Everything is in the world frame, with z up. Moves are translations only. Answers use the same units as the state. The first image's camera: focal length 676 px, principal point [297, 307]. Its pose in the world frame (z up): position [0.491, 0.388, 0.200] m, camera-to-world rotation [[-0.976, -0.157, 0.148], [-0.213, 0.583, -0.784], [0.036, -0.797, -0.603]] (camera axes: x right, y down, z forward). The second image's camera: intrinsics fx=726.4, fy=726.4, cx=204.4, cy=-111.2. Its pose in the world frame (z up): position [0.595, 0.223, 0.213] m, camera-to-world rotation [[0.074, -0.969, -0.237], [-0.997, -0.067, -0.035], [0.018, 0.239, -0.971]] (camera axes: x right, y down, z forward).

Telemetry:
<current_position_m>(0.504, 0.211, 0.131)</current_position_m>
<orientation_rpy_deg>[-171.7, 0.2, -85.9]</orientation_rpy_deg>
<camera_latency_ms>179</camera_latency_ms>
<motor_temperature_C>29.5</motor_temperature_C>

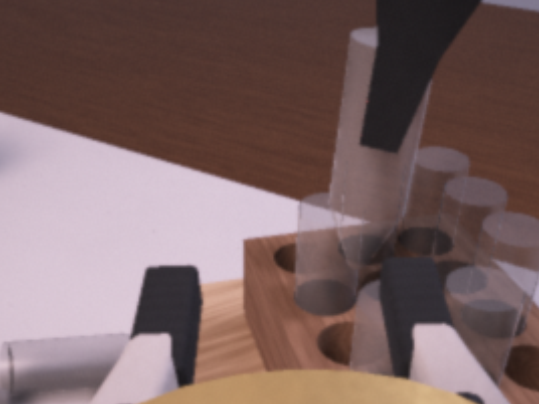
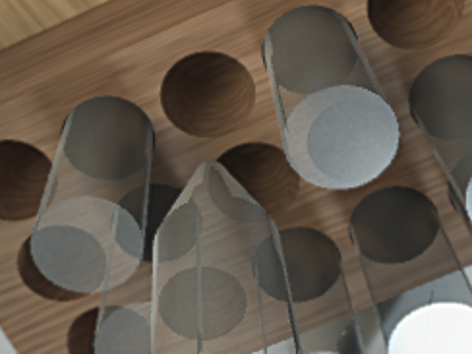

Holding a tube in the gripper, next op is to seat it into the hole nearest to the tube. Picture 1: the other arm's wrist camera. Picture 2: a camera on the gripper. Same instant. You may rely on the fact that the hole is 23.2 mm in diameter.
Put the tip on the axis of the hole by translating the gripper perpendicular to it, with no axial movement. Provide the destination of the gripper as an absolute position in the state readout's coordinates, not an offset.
(0.503, 0.211, 0.131)

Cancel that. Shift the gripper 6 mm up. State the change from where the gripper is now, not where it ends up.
(0.000, 0.000, 0.006)
